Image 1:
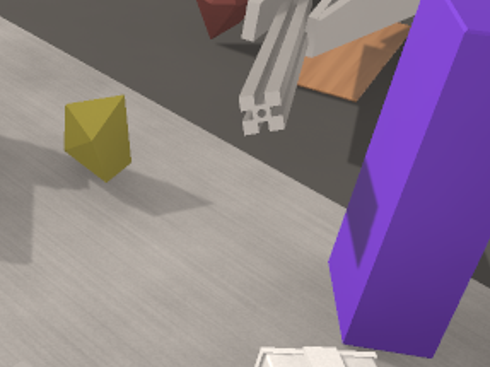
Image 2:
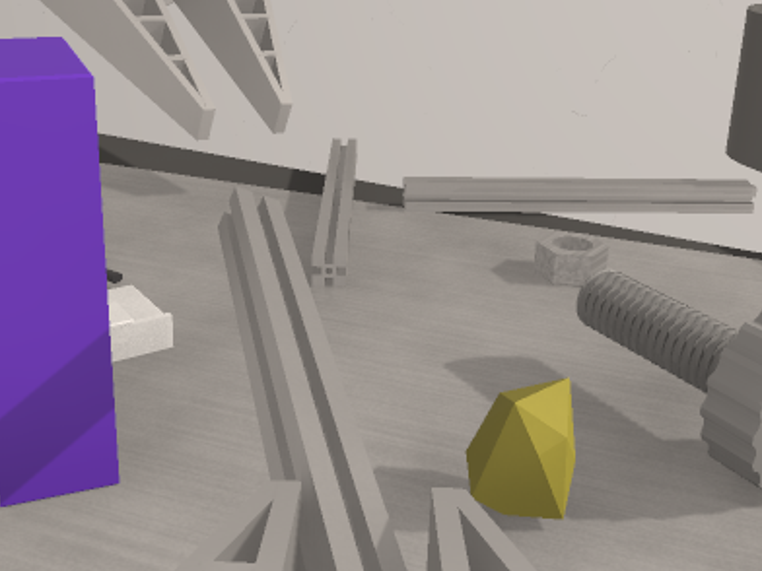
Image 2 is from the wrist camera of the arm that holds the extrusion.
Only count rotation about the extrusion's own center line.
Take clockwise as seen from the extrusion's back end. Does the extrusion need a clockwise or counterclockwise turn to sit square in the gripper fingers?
Counterclockwise
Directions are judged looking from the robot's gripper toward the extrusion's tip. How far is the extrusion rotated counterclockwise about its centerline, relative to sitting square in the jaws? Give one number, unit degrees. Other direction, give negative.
-23.3
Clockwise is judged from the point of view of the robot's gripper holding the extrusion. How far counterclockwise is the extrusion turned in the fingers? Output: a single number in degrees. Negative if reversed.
-23.3
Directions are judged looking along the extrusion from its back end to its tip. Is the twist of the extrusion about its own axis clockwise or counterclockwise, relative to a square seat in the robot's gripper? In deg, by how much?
Clockwise, 23.3°
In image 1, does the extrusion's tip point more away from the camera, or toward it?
Toward
